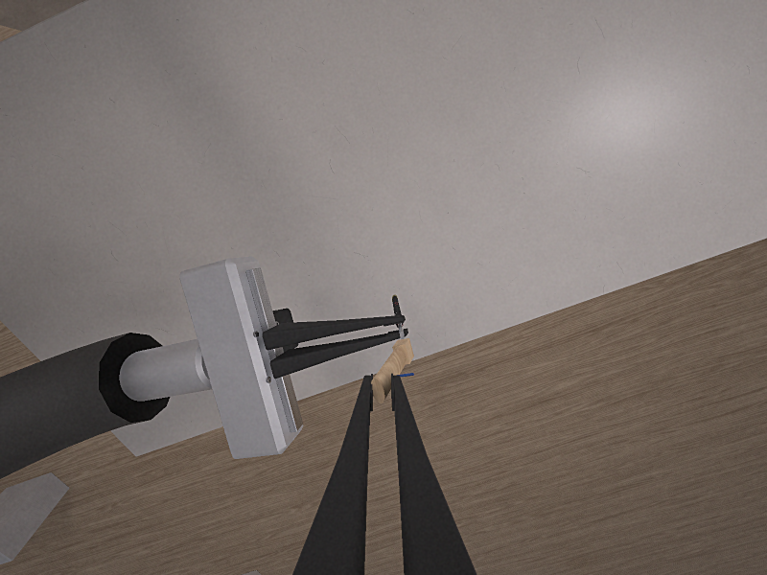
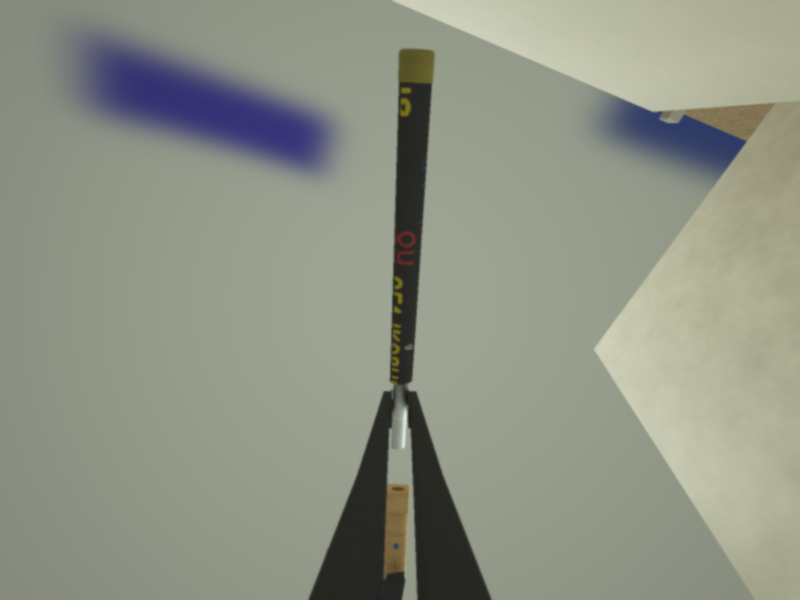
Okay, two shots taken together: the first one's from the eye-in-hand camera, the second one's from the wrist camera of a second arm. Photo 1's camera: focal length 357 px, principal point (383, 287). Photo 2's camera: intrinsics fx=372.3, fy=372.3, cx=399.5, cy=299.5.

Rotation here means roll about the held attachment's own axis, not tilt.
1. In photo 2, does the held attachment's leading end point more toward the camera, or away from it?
Toward

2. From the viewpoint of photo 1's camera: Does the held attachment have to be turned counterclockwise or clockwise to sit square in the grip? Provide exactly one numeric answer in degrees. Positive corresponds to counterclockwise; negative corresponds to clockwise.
-15
